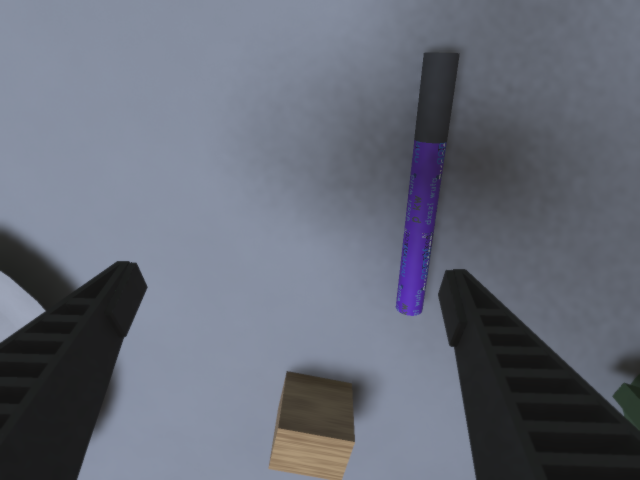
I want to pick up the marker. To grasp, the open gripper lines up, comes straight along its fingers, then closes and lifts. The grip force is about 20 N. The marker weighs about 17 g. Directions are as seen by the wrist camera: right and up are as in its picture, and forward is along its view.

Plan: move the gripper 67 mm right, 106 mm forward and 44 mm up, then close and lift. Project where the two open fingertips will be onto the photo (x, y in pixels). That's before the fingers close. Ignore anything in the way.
[357, 174] and [508, 177]

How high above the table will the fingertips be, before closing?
7 mm

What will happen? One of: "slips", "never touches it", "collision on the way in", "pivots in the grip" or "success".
success

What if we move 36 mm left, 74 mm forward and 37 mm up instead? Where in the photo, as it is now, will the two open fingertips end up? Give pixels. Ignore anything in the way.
[134, 176] and [310, 180]

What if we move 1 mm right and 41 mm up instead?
[147, 122] and [445, 126]

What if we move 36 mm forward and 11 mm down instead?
[187, 296] and [410, 301]

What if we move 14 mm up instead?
[143, 223] and [441, 229]
